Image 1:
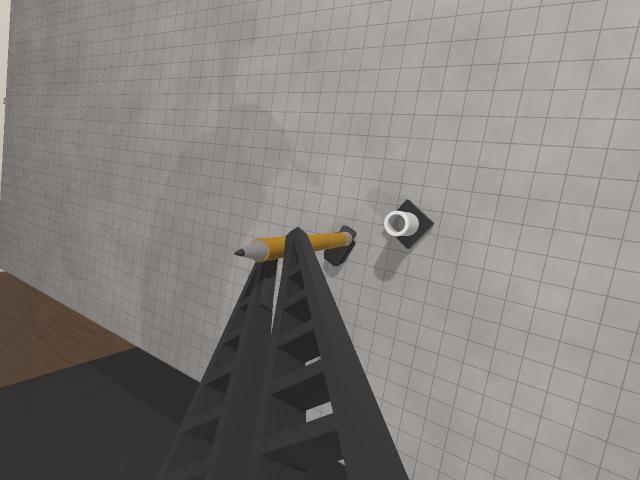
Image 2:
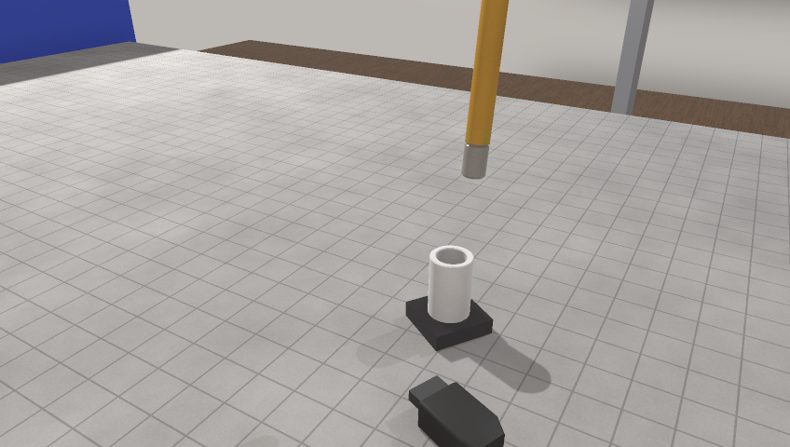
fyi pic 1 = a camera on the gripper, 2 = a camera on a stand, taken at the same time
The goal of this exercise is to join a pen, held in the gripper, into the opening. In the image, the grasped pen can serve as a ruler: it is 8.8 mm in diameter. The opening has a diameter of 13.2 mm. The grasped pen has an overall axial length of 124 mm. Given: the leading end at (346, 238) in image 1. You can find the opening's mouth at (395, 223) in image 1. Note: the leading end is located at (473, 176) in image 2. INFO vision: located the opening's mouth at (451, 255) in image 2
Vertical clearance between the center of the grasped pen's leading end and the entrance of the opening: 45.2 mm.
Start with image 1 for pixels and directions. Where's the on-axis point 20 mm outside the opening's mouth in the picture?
(386, 222)
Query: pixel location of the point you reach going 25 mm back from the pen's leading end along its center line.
(333, 240)
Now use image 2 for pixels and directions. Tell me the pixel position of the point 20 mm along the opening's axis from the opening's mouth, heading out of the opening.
(454, 213)
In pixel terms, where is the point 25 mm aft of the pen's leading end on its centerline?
(481, 106)
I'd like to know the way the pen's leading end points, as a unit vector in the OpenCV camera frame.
[-0.08, 0.94, 0.33]
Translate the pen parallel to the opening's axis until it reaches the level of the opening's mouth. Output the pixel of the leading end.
(465, 283)
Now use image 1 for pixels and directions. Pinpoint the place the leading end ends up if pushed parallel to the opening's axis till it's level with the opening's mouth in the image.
(372, 237)
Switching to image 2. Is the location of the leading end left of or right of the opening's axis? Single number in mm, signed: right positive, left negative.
6.2
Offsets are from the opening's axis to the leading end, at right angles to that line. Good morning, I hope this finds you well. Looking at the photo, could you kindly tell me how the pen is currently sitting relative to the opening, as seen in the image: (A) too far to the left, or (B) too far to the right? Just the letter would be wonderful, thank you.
B
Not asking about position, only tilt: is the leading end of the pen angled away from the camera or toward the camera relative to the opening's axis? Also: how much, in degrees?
9° toward
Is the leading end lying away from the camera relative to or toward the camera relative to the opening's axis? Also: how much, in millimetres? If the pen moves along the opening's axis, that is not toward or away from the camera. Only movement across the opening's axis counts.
20.4 mm toward
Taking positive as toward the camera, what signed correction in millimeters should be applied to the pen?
-20.4 mm
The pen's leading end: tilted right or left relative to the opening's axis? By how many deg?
3° left
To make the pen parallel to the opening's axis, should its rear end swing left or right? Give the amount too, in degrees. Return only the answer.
3° left
